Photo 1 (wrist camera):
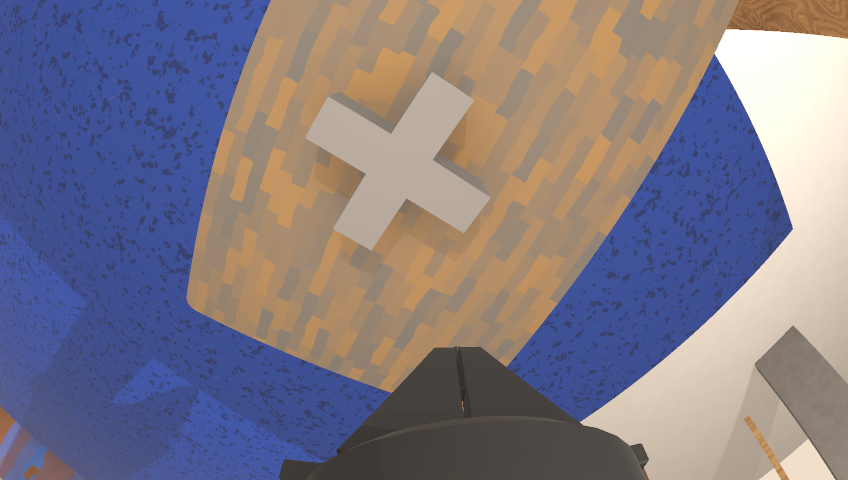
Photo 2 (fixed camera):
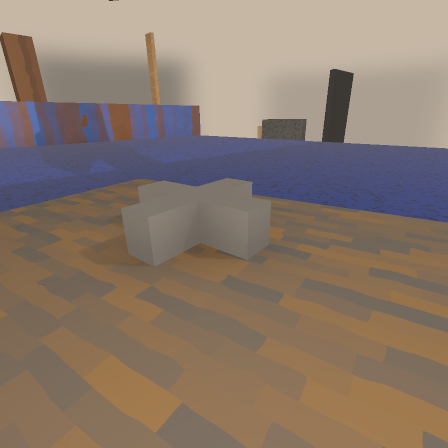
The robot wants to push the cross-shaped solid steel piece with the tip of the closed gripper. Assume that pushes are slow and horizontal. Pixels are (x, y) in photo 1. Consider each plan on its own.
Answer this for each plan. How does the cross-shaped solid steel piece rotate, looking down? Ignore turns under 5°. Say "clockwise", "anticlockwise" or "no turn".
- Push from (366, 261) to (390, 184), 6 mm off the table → no turn
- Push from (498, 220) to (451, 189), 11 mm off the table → no turn
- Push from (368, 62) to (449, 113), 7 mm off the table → clockwise
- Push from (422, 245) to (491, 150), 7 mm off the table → anticlockwise
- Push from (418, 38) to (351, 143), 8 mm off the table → anticlockwise
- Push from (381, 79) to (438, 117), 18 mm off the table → clockwise
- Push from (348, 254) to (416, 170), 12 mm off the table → anticlockwise
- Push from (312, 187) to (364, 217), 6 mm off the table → anticlockwise
